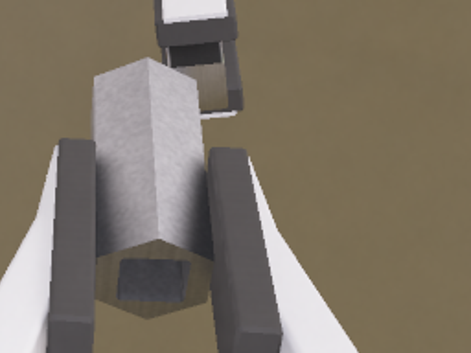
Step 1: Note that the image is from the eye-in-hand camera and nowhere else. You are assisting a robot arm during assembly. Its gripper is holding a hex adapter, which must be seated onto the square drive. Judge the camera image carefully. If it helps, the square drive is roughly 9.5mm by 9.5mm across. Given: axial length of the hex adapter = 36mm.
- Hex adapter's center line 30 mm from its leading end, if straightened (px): [147, 221]
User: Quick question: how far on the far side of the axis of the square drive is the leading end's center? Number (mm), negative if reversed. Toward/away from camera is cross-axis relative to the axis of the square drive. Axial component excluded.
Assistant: -3.6
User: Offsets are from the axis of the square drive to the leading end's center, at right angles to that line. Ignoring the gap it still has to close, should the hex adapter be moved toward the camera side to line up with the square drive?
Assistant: No
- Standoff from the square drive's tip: 6.6 mm
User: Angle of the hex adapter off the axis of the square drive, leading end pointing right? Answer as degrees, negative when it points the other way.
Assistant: 0
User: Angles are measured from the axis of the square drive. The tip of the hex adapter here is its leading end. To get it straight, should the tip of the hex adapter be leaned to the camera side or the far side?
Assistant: Lean it 9° to the far side.
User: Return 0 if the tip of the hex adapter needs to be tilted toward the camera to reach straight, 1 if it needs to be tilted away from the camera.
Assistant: 1
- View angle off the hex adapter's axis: 45°
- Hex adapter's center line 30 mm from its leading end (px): [150, 244]
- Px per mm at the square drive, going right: 6.0
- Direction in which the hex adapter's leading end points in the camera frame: [0.02, -0.67, 0.75]
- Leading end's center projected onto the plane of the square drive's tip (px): [141, 74]
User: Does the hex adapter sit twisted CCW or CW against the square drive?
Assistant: It sits twisted 11° CW.
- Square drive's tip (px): [198, 88]
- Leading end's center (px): [142, 98]
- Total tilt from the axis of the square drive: 9°
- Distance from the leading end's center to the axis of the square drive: 10.0 mm
